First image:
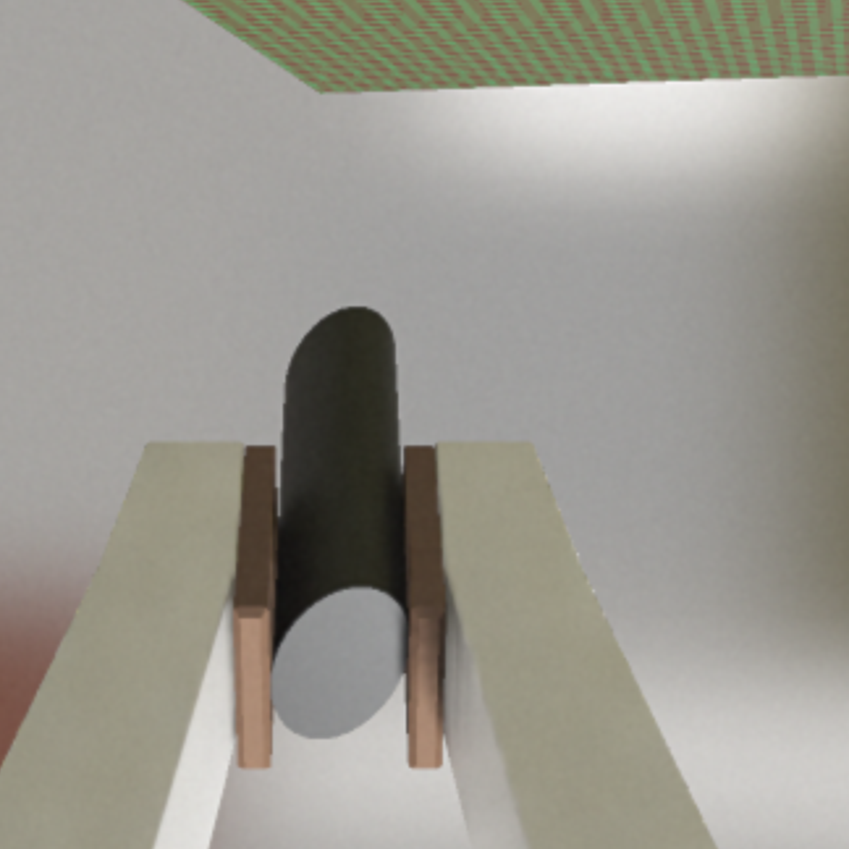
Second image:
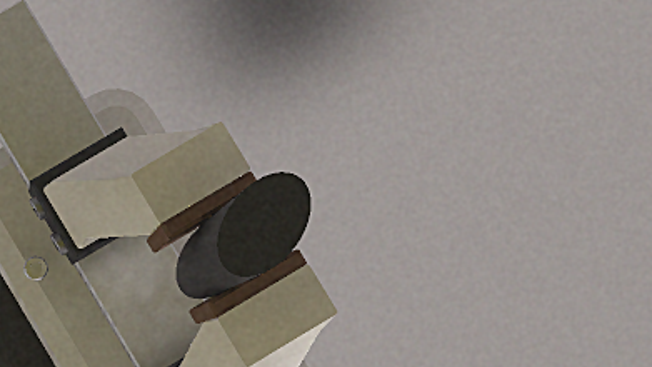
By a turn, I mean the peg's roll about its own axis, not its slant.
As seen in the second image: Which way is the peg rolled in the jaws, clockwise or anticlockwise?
anticlockwise
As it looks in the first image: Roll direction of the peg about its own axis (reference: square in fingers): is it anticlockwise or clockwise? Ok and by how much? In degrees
clockwise, 22°
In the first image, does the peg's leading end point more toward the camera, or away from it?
away
